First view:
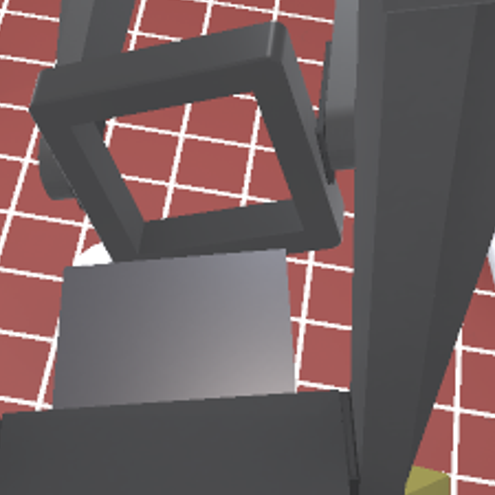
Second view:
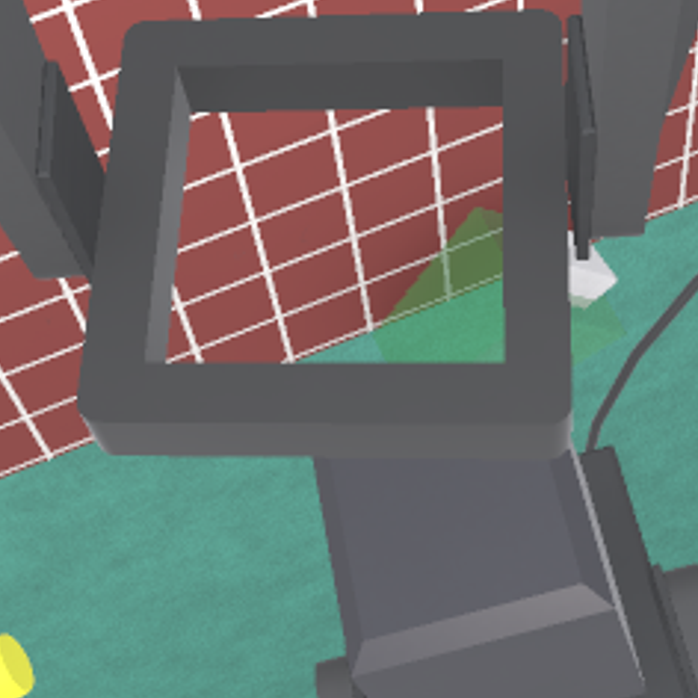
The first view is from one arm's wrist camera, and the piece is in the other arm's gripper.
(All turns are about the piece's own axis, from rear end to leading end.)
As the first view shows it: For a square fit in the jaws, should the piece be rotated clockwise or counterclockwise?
clockwise

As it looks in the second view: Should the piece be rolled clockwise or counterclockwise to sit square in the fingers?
counterclockwise

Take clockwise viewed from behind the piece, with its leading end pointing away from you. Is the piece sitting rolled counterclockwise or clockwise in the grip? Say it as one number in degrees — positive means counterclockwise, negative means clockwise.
-4
